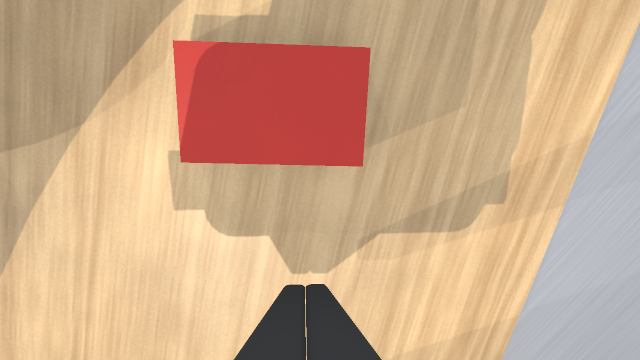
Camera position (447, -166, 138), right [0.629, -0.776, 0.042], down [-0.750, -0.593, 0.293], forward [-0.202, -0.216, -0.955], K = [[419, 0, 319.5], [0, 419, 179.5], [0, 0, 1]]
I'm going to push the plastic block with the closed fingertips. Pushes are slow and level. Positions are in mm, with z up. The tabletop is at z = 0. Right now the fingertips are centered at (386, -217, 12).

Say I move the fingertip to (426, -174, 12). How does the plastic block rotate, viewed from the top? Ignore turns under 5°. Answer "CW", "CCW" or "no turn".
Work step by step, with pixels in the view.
The push goes from (305, 293) to (278, 126).
In the view, it goes mostly up.
The center of mass is at (274, 103).
The push's line passes through the center of mass.
Pushing up, through the center of mass, slides it with almost no turn.
Answer: no turn

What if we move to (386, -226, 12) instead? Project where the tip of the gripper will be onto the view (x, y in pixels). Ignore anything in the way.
(327, 309)

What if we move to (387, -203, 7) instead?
(276, 263)

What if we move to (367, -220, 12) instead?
(279, 335)

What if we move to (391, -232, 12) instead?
(348, 307)
